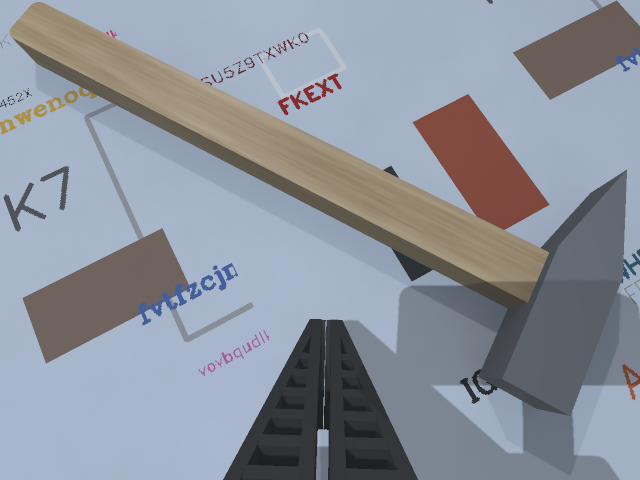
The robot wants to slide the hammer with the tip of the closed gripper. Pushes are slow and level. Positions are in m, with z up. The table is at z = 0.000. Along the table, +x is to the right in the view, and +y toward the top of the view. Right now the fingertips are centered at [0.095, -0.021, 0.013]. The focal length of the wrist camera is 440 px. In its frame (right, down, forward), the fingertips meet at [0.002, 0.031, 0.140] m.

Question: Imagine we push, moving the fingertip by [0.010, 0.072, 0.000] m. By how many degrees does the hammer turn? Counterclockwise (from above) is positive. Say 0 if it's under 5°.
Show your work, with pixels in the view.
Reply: The push goes from [325, 336] to [352, 134].
In the view, it goes mostly up.
The center of mass is at [508, 276]. Projected to the push's height, it's at [512, 274].
The push's line passes left of the center of mass.
Pushing up, left of the center of mass, turns it clockwise.
Answer: -21

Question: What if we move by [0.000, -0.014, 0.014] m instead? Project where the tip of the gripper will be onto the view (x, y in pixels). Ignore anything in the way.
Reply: [325, 384]

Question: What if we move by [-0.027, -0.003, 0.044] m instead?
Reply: [204, 340]

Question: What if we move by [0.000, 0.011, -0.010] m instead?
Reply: [325, 304]
